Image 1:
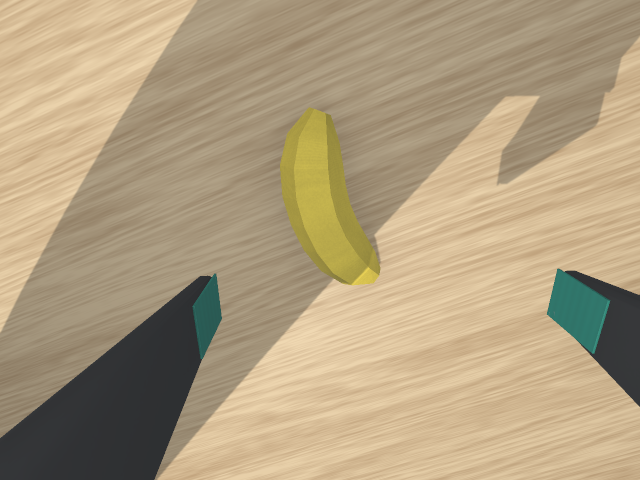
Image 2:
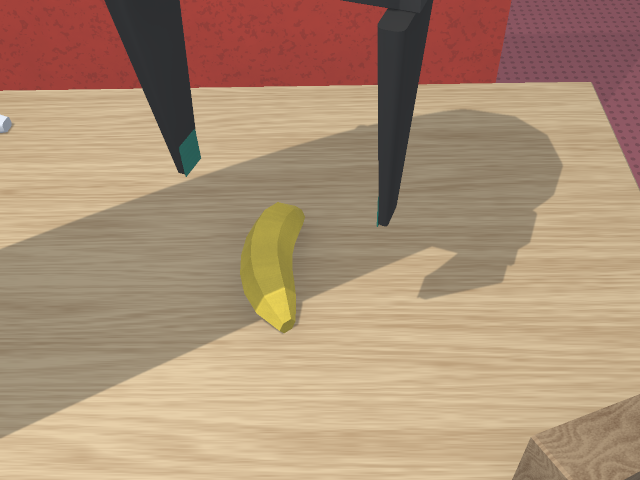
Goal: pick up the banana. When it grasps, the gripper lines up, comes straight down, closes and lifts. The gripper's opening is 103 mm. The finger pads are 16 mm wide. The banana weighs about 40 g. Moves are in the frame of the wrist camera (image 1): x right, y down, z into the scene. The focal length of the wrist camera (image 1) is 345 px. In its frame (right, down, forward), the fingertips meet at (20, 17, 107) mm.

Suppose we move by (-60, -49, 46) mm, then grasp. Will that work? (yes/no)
no

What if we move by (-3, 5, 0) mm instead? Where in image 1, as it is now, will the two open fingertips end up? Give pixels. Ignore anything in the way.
(209, 311) and (542, 307)

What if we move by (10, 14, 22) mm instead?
(262, 323) and (537, 319)
